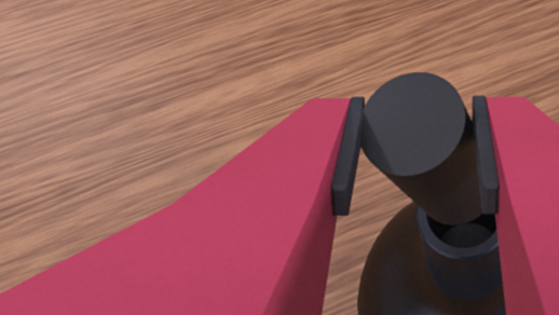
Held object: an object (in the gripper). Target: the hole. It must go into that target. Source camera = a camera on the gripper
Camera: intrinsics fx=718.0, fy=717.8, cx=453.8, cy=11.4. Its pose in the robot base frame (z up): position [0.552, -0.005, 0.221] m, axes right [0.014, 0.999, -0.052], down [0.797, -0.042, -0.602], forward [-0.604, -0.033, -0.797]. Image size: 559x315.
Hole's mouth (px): [463, 210]
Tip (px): [456, 184]
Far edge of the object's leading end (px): [451, 146]
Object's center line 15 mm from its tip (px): [434, 153]
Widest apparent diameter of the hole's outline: 76 px
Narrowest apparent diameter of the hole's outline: 72 px
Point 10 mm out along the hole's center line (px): [461, 190]
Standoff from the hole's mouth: 22.6 mm
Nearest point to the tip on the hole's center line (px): [458, 163]
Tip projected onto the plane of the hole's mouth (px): [461, 229]
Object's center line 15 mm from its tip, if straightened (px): [451, 146]
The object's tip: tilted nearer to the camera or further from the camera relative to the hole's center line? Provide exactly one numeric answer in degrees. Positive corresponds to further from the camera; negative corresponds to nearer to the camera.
3
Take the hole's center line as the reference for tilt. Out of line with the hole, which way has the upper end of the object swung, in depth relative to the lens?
Toward the lens
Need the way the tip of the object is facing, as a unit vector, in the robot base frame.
[-0.07, 0.19, -0.98]
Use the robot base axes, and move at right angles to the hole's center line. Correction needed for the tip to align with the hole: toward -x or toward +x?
-x
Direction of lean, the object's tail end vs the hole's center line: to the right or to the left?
Left
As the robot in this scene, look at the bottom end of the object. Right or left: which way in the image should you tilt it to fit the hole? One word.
left
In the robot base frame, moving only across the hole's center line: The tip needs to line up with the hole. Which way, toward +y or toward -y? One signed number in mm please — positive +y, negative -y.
0.5
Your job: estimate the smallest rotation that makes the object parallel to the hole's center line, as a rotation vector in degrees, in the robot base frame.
[-11, -4, 0]
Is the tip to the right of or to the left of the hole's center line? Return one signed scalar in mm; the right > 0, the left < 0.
-0.9
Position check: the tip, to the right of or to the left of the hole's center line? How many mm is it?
Left, 0.9 mm
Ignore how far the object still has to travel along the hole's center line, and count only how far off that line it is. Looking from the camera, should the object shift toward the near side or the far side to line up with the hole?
Far side
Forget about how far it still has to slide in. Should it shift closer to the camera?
No
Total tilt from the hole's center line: 12°
